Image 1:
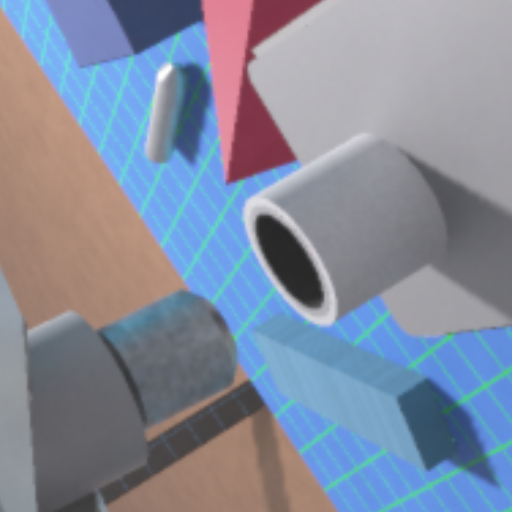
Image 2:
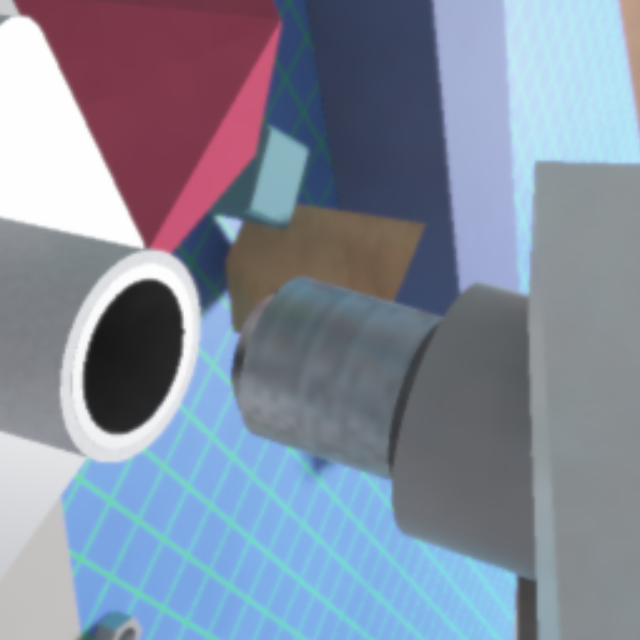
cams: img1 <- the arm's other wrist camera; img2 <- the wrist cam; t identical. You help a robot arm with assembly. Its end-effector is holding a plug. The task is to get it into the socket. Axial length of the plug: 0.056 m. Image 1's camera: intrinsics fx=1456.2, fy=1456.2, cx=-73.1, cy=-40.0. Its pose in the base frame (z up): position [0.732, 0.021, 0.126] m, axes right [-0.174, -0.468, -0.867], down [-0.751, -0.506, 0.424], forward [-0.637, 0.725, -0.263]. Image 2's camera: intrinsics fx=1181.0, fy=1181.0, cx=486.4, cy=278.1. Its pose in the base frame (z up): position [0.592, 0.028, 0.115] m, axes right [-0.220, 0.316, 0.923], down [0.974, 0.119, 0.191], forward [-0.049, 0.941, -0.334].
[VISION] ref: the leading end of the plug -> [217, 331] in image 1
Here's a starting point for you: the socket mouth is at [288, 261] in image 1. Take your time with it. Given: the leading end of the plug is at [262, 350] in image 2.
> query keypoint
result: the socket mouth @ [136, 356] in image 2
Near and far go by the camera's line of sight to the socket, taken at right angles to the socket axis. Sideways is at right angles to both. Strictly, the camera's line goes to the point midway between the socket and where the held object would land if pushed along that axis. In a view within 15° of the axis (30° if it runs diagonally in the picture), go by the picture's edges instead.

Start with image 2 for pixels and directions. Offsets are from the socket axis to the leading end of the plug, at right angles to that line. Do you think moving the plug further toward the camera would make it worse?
Yes
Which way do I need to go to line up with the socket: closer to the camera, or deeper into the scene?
Deeper into the scene.
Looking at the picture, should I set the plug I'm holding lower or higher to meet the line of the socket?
lower
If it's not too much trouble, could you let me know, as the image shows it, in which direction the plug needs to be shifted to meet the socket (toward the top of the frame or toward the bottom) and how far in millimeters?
Toward the bottom of the frame, 3 mm
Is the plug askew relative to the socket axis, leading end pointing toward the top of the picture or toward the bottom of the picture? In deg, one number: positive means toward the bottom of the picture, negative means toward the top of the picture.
-3
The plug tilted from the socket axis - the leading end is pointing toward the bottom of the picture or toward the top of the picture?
up
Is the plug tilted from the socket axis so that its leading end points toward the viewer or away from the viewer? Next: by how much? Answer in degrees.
toward, 3°
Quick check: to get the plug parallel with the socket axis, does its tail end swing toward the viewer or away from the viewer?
toward
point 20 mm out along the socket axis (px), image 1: [136, 351]
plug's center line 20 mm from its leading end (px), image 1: [54, 412]
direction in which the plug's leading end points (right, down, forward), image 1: [0.90, -0.35, 0.26]
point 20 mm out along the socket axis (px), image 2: [383, 420]
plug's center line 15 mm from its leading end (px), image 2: [464, 413]
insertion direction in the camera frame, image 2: [-0.92, -0.19, 0.33]
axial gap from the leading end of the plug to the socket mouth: 11 mm
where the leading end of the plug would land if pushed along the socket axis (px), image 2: [134, 318]
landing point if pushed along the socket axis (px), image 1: [296, 283]
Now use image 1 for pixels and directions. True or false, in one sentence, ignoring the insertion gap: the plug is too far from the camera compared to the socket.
True, it is too far from the camera.
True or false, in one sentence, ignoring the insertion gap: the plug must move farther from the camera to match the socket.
False, it must not move farther from the camera.
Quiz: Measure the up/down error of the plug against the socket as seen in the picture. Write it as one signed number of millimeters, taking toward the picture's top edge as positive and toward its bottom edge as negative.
-2 mm
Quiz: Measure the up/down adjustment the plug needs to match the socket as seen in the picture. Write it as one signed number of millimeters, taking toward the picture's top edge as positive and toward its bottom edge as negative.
+2 mm
